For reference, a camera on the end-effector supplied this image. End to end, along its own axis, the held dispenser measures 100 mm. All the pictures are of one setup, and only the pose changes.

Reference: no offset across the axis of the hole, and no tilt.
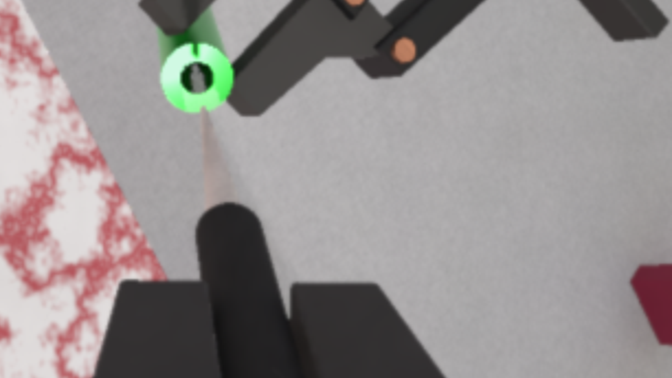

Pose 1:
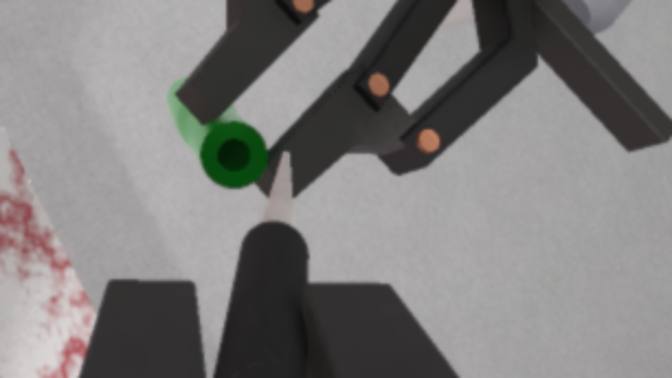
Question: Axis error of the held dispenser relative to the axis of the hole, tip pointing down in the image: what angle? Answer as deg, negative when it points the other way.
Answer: -6.6
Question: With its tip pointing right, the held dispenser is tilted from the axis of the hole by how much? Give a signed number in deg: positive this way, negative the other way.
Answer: 9.0
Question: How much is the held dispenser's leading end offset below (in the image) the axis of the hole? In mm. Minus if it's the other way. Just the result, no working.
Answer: -3.5
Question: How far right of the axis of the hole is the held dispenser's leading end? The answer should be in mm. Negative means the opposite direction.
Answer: 5.9
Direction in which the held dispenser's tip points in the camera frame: [0.18, -0.08, 0.98]

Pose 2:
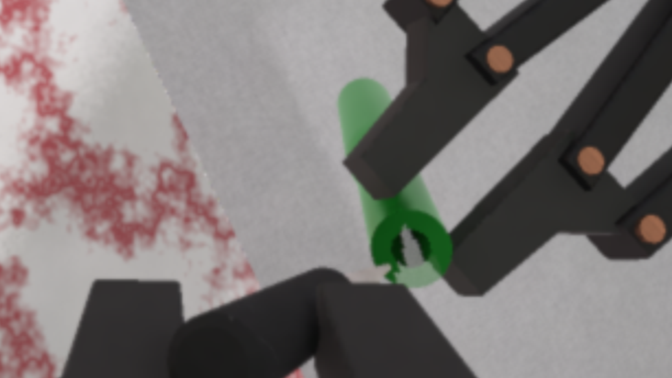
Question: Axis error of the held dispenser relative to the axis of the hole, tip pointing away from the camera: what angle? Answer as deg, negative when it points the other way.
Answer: 13.6
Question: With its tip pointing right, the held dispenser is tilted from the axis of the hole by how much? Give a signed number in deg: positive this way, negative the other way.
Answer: 8.2
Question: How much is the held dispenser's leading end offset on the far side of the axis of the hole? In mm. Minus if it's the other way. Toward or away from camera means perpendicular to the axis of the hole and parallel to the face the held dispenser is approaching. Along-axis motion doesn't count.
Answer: 1.3
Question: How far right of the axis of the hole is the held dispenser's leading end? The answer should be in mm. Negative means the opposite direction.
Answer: -4.3
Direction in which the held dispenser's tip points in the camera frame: [0.36, 0.15, 0.92]
